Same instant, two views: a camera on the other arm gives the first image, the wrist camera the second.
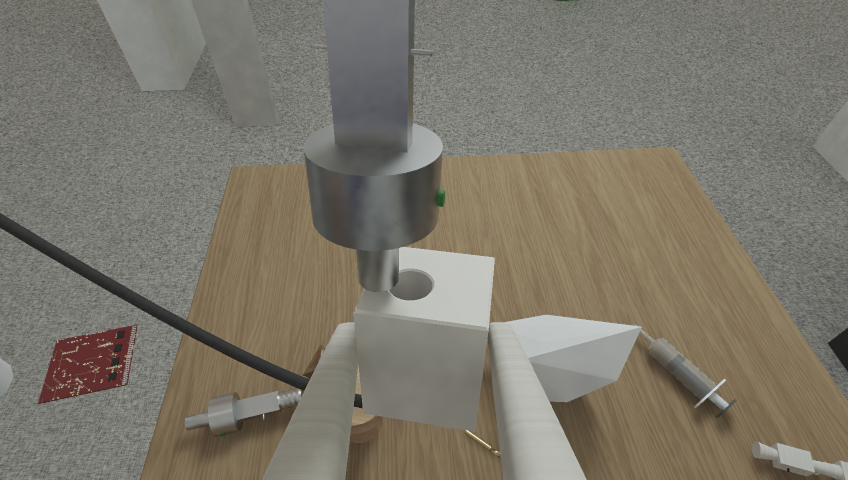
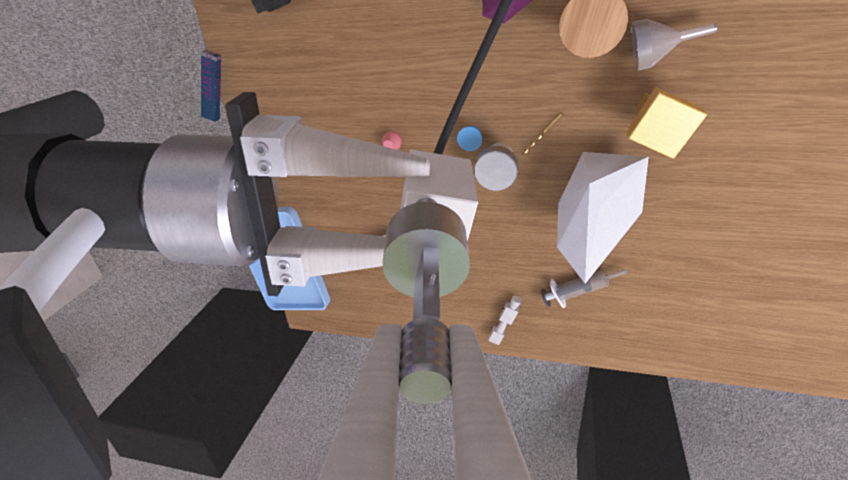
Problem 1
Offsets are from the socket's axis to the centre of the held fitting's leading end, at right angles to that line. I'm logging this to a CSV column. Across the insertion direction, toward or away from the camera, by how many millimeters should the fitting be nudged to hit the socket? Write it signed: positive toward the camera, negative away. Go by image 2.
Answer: -8.4

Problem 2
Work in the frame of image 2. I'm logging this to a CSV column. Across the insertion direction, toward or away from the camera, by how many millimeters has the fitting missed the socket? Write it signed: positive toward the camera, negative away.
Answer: 8.4

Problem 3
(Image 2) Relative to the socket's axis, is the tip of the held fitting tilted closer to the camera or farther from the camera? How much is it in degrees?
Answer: closer, 1°

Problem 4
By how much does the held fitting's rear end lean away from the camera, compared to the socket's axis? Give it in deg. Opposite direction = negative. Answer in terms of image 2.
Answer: 1

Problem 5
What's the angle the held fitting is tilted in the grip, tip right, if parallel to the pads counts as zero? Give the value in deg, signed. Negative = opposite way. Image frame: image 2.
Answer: 0
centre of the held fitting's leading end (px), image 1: (378, 279)
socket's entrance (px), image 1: (410, 283)
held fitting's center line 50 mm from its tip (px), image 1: (372, 90)
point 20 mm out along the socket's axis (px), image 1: (410, 222)
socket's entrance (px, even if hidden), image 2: (432, 220)
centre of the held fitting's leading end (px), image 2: (426, 208)
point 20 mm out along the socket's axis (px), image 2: (432, 247)
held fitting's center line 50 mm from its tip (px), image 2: (425, 287)
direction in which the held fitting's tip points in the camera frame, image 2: [0.01, -0.56, 0.83]
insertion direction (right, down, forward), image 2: [0.01, -0.55, 0.84]
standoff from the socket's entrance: 3.8 mm
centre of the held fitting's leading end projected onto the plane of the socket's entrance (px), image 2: (426, 203)
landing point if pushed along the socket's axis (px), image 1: (379, 289)
